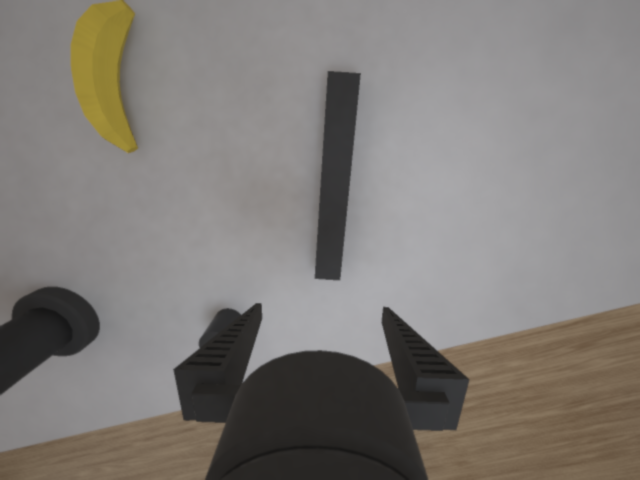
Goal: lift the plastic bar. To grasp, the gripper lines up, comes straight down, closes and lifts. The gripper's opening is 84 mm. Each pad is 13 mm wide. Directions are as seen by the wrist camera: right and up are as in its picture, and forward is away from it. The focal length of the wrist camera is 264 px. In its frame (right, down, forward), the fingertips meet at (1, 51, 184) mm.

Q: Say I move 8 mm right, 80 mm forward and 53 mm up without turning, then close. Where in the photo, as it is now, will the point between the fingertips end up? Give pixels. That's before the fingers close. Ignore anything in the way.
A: (328, 237)

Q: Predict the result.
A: The fingers miss it, and close on air.

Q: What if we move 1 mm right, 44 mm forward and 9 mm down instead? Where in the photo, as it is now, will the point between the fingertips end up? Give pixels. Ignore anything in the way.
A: (322, 309)

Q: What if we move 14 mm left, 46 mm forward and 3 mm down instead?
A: (305, 301)

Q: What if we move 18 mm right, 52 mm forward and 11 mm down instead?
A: (341, 308)

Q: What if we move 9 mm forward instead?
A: (321, 309)

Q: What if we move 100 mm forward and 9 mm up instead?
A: (321, 278)

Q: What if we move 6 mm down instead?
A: (321, 321)

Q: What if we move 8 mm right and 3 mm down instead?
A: (334, 317)

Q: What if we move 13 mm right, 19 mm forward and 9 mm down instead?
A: (338, 317)
